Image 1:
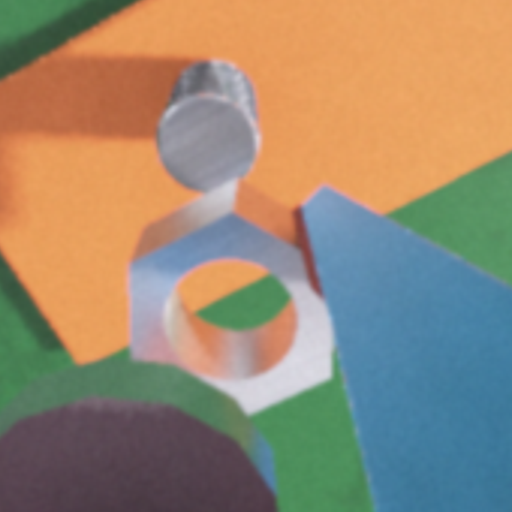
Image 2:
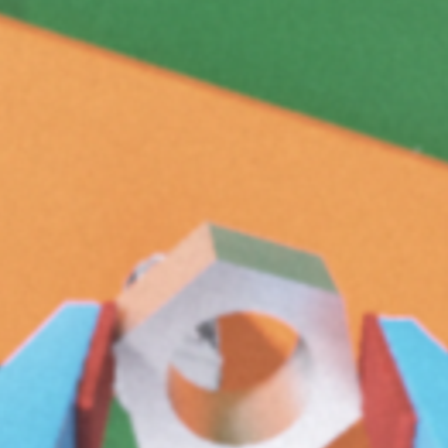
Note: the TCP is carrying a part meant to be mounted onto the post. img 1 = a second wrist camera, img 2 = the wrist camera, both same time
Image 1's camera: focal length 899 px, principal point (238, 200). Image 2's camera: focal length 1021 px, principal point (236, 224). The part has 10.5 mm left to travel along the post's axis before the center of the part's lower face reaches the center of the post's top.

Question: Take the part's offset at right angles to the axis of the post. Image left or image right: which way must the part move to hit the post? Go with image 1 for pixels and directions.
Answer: Image left

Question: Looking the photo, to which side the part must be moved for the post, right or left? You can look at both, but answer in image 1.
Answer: Left

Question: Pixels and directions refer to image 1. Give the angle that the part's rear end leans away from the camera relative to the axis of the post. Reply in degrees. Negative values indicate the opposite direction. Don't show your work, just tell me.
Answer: +2

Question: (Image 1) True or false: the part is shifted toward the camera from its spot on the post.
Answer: False

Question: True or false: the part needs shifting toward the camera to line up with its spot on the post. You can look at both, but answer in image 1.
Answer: True

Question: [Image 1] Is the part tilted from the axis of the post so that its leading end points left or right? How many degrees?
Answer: 2° right

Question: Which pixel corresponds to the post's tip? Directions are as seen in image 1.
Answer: (207, 145)

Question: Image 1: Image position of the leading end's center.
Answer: (236, 277)

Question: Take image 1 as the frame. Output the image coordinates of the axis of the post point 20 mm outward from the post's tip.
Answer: (199, 201)

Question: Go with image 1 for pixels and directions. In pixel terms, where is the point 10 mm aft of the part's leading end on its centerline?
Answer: (231, 321)

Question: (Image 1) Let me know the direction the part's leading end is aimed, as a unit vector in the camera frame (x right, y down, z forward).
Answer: [0.04, -0.34, 0.94]

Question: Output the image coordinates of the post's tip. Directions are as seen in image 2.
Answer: (166, 379)

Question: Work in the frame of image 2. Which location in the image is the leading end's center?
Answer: (230, 330)

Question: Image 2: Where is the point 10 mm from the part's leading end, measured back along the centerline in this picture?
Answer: (241, 379)

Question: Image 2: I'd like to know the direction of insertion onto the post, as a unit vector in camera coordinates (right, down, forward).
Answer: [-0.05, -0.30, 0.95]

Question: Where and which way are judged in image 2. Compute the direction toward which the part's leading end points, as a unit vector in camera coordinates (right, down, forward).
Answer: [-0.10, -0.31, 0.94]

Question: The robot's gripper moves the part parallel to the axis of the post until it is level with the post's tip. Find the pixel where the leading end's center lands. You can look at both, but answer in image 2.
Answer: (225, 289)

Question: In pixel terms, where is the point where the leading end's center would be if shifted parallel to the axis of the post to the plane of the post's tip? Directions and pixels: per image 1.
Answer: (236, 241)
